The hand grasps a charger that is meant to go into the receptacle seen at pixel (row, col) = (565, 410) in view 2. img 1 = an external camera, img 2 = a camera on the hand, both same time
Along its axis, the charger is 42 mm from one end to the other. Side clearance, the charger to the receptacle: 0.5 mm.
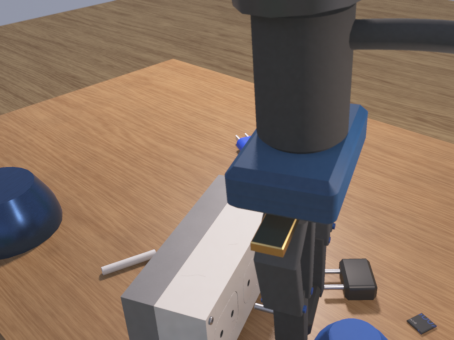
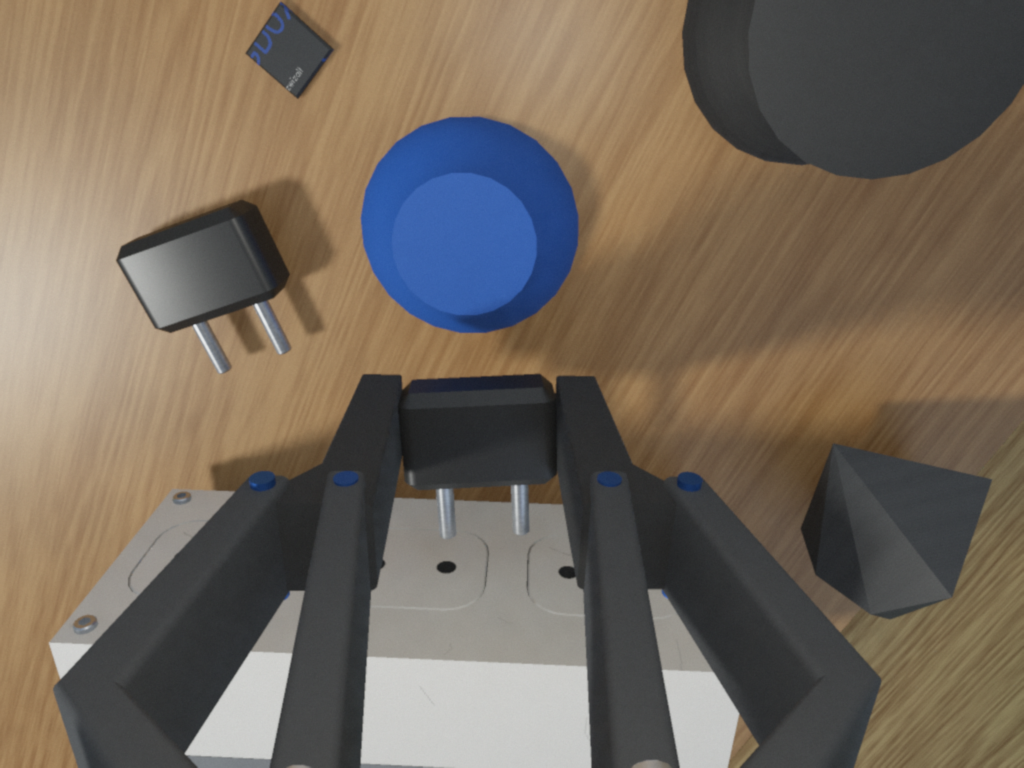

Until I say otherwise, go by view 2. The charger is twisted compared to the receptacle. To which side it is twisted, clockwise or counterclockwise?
Counterclockwise
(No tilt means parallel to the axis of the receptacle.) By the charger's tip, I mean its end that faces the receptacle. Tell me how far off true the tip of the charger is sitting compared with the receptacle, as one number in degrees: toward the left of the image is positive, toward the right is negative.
-3°
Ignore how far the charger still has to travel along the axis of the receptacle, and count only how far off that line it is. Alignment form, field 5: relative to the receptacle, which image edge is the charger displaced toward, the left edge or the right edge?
Right edge
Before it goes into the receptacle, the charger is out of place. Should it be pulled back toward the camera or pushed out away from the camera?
Pushed out
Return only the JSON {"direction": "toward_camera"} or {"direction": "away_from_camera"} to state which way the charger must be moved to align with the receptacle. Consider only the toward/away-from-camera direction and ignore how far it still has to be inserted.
{"direction": "away_from_camera"}
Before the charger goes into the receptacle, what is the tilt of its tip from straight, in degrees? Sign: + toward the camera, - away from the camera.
+6°
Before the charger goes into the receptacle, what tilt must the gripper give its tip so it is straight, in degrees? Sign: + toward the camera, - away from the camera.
-6°
